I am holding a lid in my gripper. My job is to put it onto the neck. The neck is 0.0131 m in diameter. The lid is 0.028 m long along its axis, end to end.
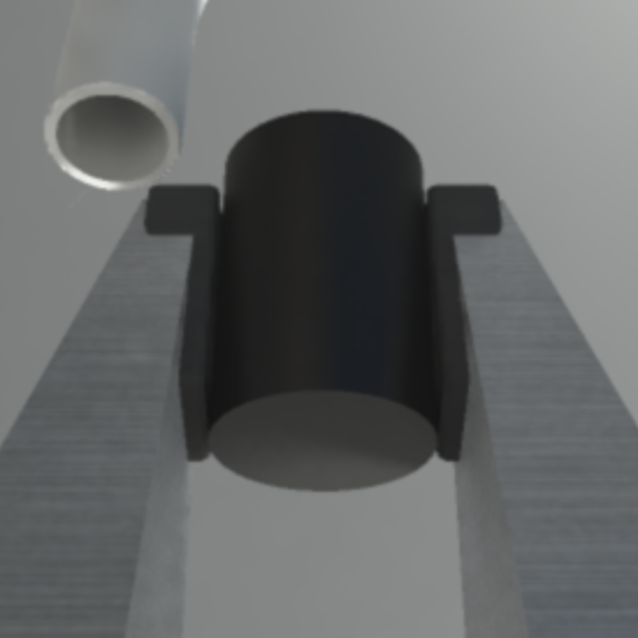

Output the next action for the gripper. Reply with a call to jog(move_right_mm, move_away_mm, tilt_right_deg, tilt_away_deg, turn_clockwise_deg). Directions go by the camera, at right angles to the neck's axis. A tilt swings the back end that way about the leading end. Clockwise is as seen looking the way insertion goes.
jog(-20.3, 0.1, -1, -12, 0)
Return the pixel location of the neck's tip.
(112, 139)
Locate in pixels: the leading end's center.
(323, 172)
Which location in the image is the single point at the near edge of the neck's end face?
(113, 84)
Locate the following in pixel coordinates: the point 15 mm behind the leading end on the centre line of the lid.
(323, 306)
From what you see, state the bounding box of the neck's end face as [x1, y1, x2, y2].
[43, 84, 181, 191]
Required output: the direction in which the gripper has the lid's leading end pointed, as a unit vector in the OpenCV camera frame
[0.01, -0.81, 0.59]
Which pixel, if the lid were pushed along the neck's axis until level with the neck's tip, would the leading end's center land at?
(323, 158)
